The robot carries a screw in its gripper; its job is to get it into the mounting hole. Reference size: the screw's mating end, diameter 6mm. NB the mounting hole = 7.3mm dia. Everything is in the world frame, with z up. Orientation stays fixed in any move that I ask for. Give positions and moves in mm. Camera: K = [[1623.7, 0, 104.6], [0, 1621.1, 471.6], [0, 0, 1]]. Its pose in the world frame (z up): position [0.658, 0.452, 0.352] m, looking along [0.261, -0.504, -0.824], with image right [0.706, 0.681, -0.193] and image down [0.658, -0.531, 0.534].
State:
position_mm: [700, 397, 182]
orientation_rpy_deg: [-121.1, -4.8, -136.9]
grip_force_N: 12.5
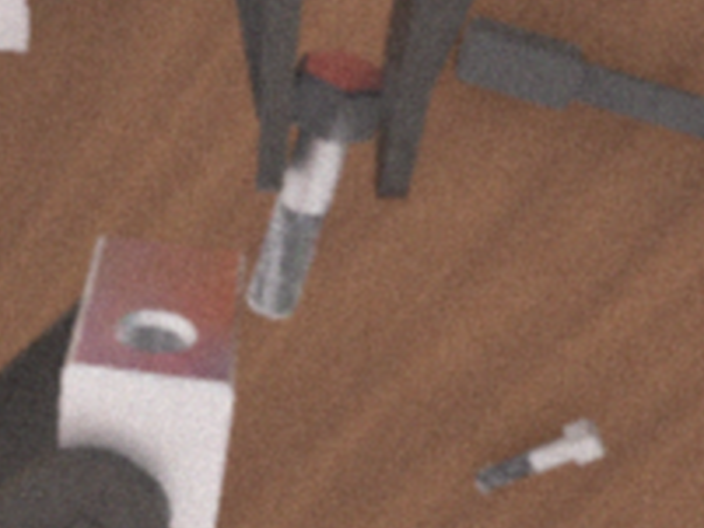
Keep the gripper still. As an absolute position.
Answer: [700, 397, 182]
